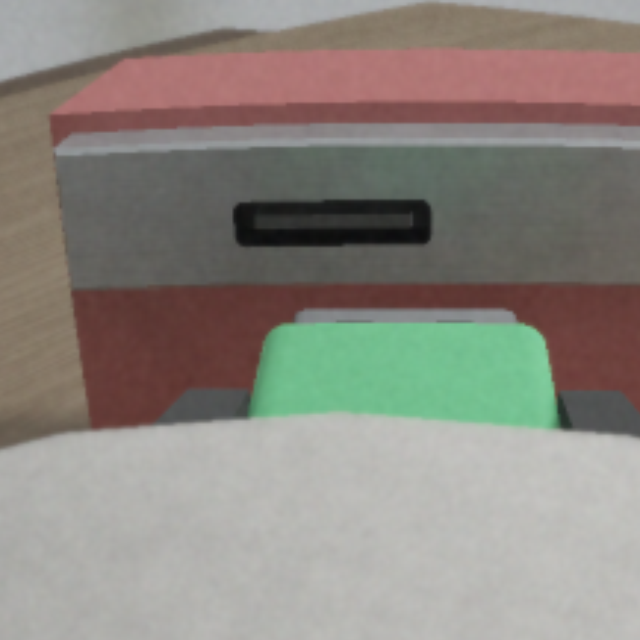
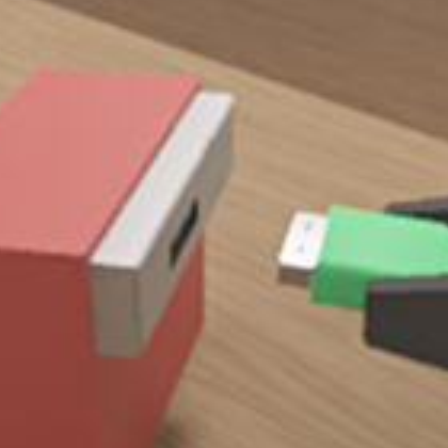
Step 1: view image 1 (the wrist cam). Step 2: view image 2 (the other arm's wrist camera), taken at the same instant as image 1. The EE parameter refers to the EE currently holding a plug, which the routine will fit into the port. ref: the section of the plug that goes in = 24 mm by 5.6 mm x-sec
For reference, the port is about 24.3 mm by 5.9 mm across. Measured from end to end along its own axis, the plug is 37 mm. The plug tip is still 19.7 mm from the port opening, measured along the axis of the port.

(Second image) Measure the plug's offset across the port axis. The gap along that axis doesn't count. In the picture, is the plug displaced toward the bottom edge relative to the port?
Yes
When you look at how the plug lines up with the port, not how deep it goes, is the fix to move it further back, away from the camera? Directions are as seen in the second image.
No
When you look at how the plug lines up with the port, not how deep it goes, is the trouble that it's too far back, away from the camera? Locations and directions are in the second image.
Yes
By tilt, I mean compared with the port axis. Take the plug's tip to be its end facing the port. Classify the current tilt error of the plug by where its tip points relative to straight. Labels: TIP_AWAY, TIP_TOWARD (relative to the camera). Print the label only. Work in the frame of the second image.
TIP_TOWARD
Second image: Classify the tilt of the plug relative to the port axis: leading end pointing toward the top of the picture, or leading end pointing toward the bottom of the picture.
Up
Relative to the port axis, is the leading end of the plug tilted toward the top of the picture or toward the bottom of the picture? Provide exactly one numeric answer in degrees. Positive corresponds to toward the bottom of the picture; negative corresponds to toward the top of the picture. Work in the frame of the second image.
-4.6
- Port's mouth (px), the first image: (331, 223)
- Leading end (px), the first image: (405, 331)
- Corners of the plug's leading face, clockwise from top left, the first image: (293, 309), (517, 309), (514, 354), (296, 354)
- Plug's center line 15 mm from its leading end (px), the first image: (403, 406)
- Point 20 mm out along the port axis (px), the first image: (317, 282)
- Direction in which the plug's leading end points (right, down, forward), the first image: [0.00, -0.59, 0.81]
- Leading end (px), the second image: (287, 247)
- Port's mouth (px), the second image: (184, 233)
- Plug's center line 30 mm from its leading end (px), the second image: (430, 271)
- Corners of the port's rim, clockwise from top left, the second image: (197, 194), (197, 220), (170, 274), (169, 247)
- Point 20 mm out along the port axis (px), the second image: (281, 241)
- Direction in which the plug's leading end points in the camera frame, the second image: [-0.98, -0.17, 0.13]
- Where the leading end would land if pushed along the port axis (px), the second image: (195, 238)
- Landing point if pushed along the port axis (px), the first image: (408, 268)
